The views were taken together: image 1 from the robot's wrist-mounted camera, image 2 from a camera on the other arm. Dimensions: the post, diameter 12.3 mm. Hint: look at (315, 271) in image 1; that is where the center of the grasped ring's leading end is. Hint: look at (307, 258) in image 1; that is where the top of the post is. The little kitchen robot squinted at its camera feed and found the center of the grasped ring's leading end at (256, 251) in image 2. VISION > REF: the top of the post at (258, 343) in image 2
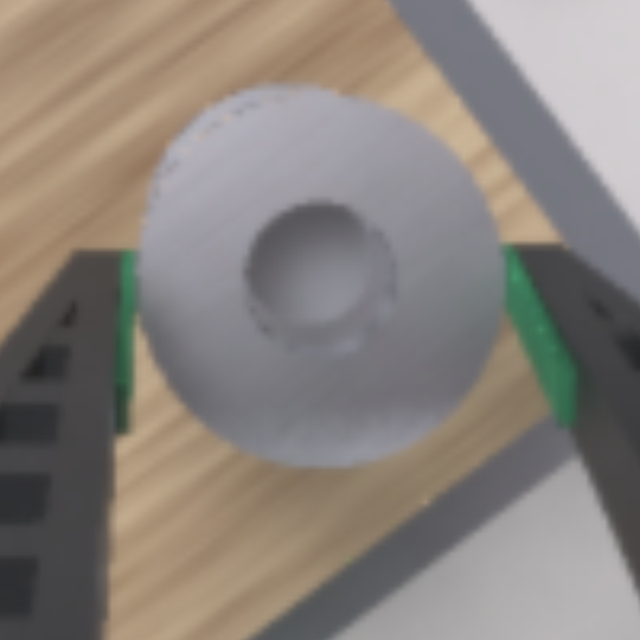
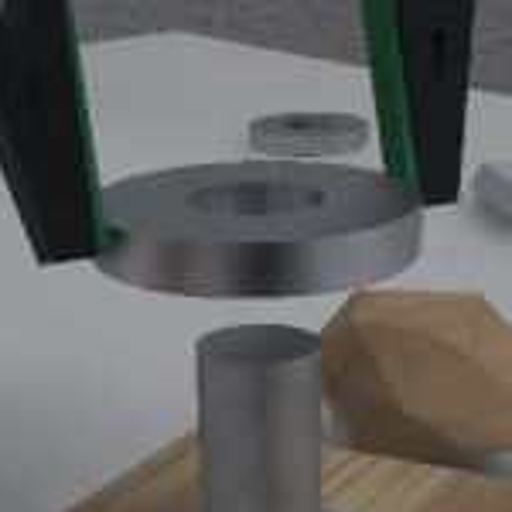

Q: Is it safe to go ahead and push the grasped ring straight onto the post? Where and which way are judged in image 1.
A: Yes. It's lined up and straight, so slide it straight on.
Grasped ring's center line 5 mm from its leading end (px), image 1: (320, 279)
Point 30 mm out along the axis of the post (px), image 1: (338, 307)
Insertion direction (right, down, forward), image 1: [0.00, 0.07, 1.00]
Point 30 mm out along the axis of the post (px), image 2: (250, 30)
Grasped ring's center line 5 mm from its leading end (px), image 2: (254, 199)
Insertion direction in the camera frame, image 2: [0.02, 0.93, 0.37]
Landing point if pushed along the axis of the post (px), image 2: (258, 343)
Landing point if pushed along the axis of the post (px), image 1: (307, 258)

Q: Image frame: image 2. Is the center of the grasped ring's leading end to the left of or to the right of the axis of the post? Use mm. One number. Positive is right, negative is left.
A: 0.0

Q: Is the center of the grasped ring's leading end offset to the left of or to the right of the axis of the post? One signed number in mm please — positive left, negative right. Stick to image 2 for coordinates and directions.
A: 0.0
